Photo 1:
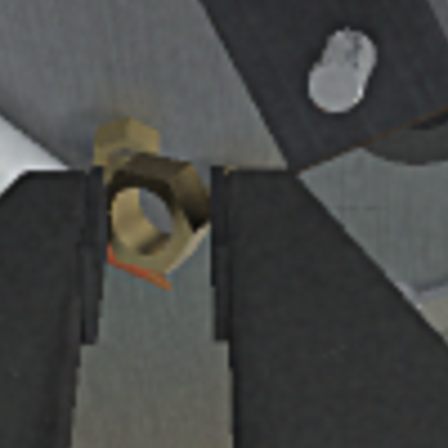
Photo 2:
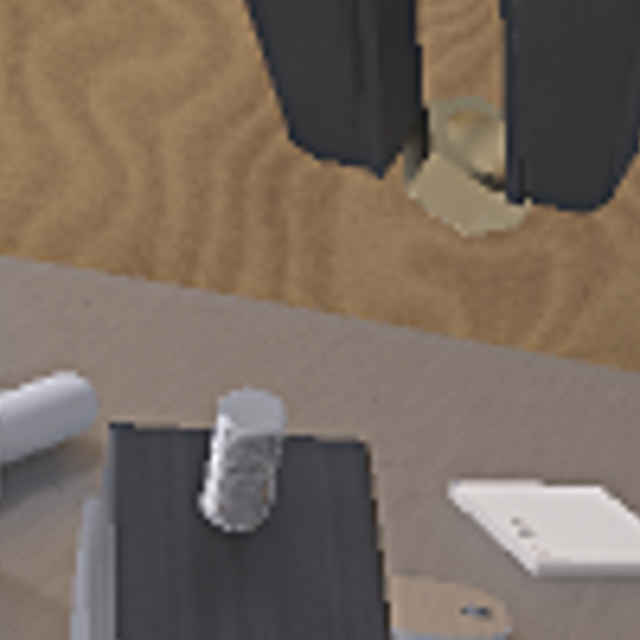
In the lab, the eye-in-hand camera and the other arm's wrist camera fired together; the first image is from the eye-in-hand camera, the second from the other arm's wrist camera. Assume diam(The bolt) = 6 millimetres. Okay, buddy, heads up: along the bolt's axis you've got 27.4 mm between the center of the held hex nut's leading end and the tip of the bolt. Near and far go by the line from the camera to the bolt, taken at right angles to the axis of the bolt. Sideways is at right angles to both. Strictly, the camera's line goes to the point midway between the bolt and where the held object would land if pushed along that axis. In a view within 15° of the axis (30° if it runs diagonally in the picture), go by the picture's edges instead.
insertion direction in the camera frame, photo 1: [0.22, -0.36, 0.91]
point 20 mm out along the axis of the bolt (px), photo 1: (304,152)
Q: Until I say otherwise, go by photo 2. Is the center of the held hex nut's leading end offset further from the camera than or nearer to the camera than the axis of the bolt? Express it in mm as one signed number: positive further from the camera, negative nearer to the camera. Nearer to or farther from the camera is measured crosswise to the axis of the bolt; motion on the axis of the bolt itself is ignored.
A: -0.1
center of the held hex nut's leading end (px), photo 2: (457,187)
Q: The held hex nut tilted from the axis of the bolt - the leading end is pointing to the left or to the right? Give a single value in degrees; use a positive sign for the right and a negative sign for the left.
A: -16
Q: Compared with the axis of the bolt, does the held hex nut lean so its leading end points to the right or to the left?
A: left
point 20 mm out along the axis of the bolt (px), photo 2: (288,226)
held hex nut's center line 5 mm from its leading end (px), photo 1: (142,221)
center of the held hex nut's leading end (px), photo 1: (168,201)
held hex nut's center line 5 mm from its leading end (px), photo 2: (485,143)
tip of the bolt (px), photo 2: (253,410)
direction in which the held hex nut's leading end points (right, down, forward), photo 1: [0.48, -0.35, 0.80]
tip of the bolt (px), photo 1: (334,87)
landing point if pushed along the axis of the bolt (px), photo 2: (396,443)
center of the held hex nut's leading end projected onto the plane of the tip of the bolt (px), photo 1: (225,108)
